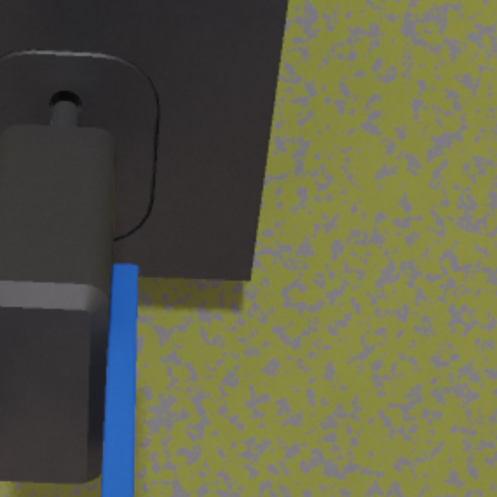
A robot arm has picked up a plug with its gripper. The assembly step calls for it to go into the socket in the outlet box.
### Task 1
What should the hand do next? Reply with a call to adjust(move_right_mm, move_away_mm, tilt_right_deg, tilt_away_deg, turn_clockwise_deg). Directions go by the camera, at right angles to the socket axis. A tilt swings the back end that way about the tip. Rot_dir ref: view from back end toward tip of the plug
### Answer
adjust(-0.1, 0.1, 0, 0, 0)

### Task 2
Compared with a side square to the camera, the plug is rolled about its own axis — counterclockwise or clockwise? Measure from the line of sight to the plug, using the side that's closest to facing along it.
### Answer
Counterclockwise

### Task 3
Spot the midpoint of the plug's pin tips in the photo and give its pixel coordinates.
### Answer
(65, 158)

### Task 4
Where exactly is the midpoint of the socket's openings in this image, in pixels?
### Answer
(65, 152)

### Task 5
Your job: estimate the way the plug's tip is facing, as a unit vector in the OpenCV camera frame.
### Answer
[0.01, -0.64, 0.77]

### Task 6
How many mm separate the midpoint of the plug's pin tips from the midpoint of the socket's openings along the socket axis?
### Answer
2.1 mm

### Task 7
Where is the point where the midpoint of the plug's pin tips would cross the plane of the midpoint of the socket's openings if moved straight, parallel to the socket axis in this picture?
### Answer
(66, 152)
